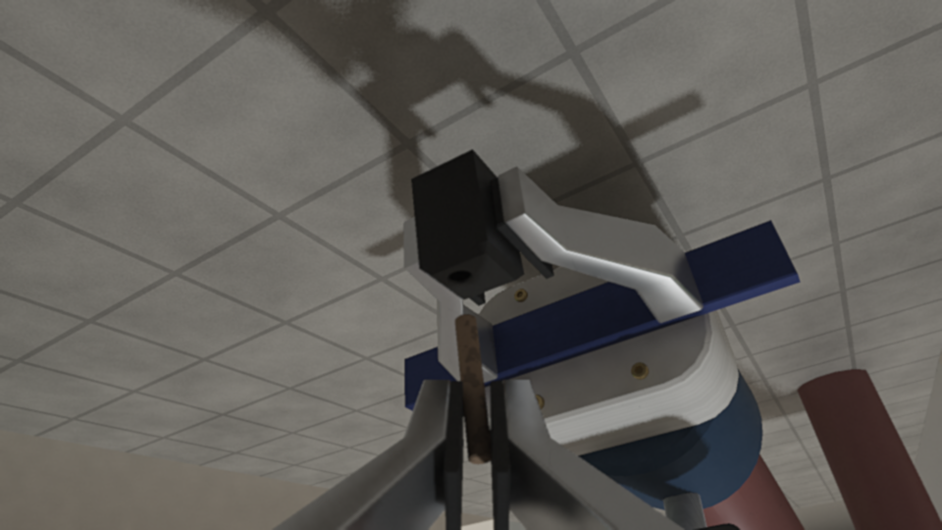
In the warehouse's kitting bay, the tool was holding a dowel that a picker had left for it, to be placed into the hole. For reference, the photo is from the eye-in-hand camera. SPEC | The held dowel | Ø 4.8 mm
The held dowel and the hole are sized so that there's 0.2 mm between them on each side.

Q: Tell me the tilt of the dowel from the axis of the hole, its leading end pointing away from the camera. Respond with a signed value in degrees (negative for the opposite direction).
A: 8.0

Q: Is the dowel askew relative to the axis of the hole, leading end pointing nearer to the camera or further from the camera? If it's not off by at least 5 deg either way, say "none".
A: Further
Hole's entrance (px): [460, 277]
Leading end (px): [465, 319]
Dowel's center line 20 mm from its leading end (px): [474, 402]
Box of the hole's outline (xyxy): [449, 271, 470, 282]
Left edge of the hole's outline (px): [449, 278]
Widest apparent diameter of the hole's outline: 22 px
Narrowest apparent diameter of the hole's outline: 11 px
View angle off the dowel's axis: 55.9 deg
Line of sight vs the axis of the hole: 59.8 deg
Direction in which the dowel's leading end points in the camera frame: [-0.10, -0.77, 0.63]
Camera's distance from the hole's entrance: 13.6 cm
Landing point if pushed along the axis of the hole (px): [459, 277]
